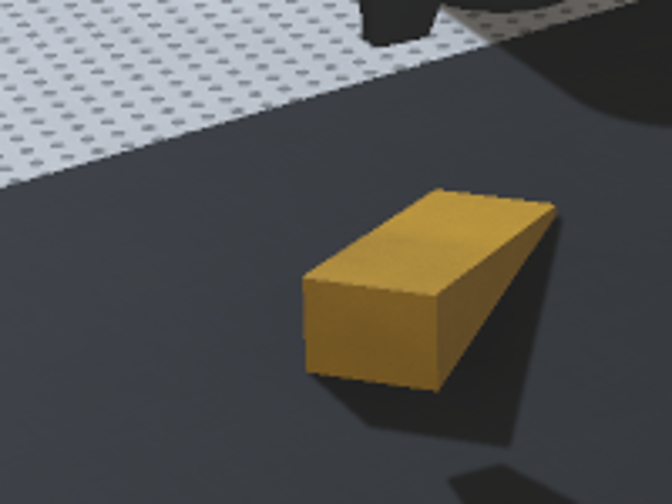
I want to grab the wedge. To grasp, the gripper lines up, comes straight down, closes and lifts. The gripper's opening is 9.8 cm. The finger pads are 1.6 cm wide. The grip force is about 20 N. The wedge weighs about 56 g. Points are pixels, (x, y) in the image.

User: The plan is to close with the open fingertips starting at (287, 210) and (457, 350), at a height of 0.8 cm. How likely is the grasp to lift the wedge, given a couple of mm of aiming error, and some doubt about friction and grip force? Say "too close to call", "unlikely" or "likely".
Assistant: unlikely
